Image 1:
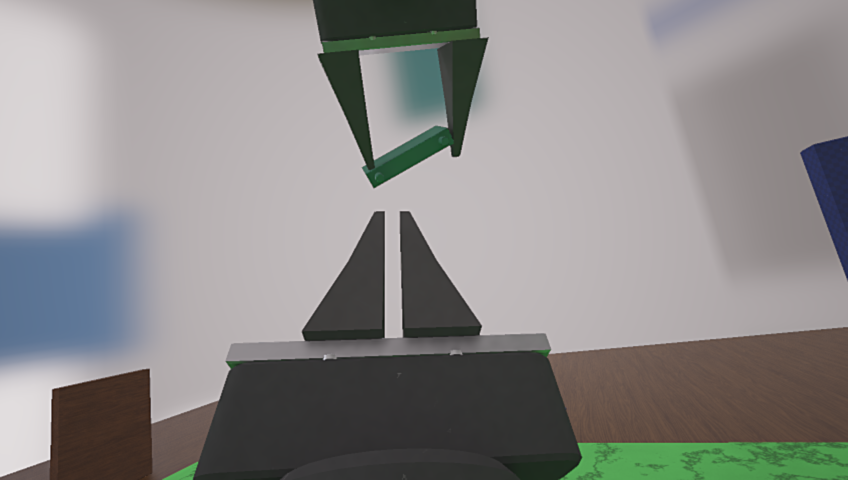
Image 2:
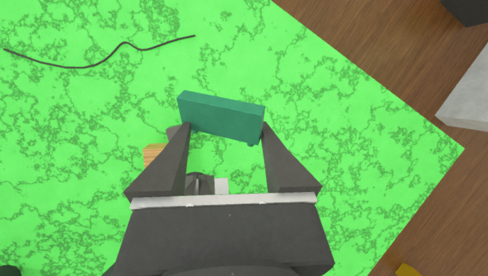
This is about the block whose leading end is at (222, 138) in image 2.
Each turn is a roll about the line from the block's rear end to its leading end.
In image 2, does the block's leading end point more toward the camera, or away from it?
away
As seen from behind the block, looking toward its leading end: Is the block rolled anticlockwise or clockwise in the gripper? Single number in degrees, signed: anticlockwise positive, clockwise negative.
-21
